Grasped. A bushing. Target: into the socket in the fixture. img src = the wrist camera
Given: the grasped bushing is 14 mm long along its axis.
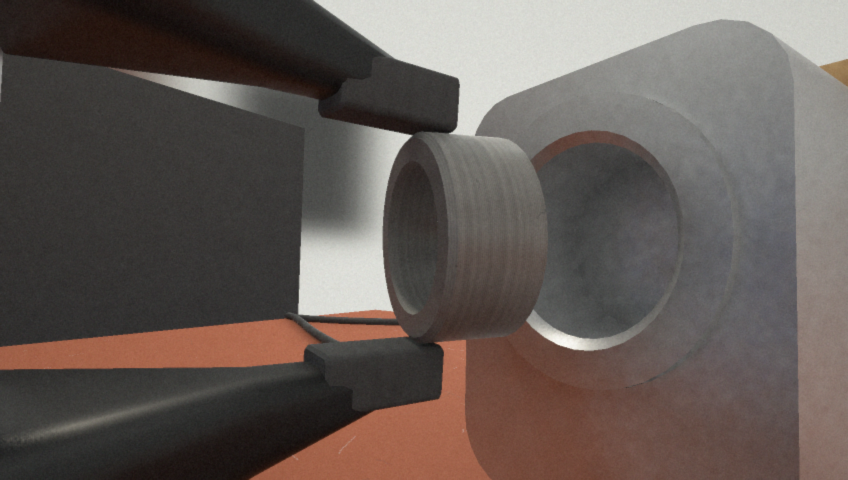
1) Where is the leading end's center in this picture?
[489, 237]
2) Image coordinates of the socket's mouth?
[574, 239]
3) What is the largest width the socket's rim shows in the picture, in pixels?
198 px
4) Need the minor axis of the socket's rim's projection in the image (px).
165 px
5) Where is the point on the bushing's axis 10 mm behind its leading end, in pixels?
[433, 237]
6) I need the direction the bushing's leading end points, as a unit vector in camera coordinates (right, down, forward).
[0.94, 0.00, 0.35]
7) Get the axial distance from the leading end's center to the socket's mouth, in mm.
14.0 mm
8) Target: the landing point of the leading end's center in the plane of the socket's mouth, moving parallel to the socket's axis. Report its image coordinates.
[547, 241]
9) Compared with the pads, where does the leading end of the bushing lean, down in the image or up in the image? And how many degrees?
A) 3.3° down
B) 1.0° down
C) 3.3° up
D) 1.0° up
C
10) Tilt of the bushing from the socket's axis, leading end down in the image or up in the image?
Up
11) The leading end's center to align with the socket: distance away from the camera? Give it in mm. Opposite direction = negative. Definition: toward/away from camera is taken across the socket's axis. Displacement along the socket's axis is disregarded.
-5.9
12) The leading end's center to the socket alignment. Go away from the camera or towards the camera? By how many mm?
Towards, 5.9 mm
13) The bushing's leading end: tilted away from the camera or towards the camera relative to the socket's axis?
Towards
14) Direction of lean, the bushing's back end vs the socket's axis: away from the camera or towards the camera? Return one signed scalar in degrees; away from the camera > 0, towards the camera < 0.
13.8
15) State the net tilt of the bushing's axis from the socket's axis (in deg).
14.2°
